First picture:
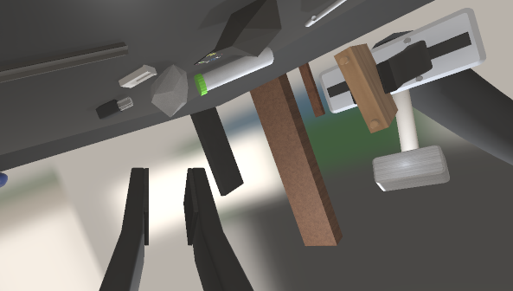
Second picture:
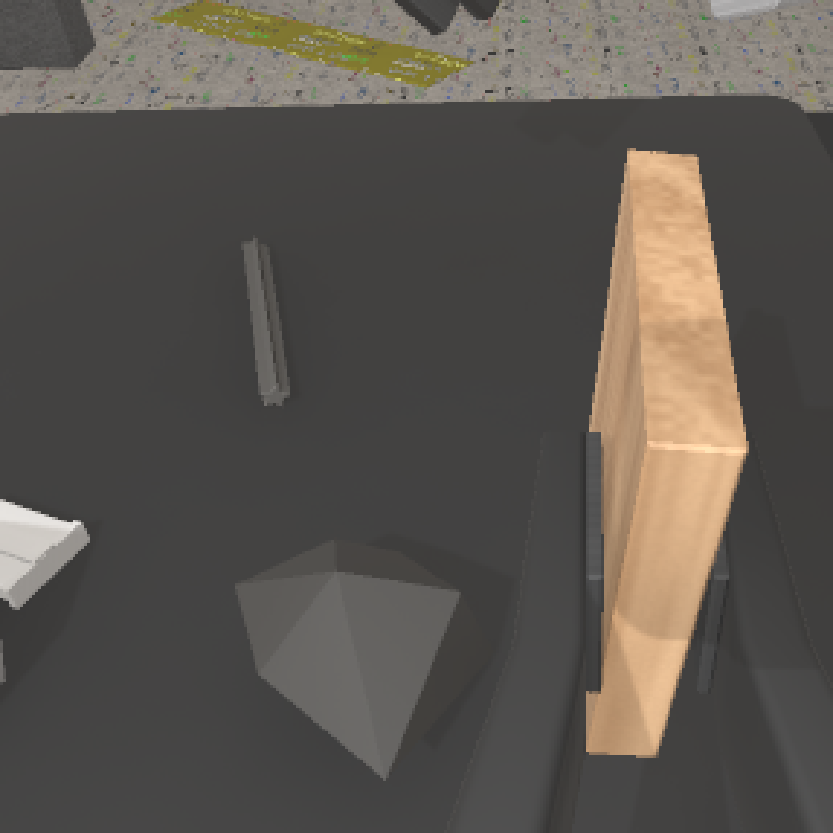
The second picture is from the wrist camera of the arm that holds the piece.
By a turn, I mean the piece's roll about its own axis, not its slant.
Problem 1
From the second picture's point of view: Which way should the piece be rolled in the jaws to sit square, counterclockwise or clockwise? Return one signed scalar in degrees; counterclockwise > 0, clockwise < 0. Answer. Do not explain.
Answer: +6
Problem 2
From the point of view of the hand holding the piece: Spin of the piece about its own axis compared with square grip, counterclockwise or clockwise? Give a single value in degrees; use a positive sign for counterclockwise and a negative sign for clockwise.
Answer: -6
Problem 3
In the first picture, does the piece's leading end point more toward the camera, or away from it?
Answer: toward
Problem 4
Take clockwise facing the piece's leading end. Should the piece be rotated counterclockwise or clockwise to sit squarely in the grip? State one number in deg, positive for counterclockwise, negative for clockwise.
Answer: -6
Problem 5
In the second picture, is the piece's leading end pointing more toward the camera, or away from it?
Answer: away
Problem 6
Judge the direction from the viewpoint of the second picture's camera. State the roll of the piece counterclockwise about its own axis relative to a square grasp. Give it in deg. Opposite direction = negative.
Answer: -6
